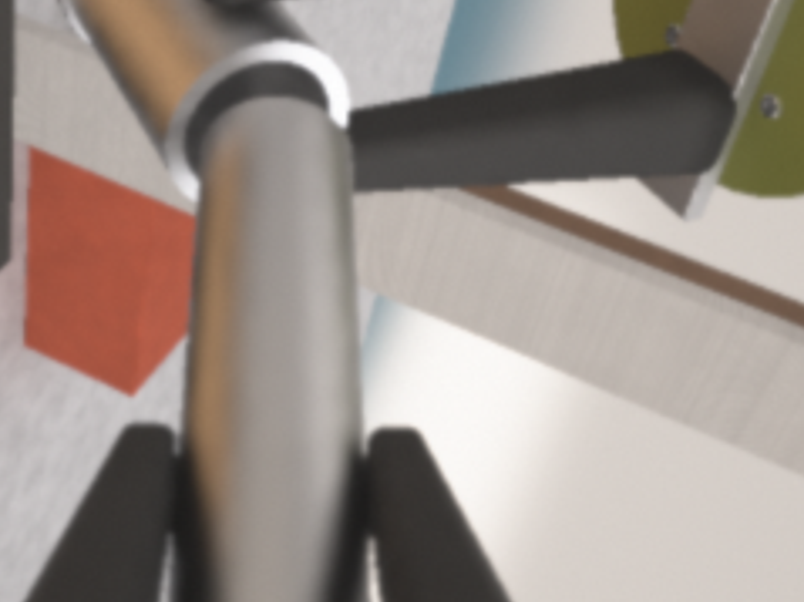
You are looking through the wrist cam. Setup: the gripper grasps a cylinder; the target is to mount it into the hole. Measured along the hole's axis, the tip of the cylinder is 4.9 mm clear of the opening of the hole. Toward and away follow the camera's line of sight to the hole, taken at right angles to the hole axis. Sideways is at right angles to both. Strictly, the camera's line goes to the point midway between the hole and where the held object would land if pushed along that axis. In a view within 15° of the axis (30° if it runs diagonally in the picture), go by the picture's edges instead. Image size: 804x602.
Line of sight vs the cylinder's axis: 42 degrees
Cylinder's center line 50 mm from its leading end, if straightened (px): (437, 379)
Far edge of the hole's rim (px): (292, 176)

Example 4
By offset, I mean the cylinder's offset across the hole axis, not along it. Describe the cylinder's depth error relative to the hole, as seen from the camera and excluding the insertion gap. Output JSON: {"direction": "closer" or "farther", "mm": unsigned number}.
{"direction": "farther", "mm": 2}
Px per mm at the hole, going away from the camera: 4.9
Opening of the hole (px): (258, 130)
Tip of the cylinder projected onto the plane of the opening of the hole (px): (263, 138)
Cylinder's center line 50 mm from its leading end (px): (272, 428)
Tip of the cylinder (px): (276, 156)
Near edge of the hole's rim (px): (221, 78)
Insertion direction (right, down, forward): [-0.41, -0.61, 0.68]
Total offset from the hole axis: 2 mm
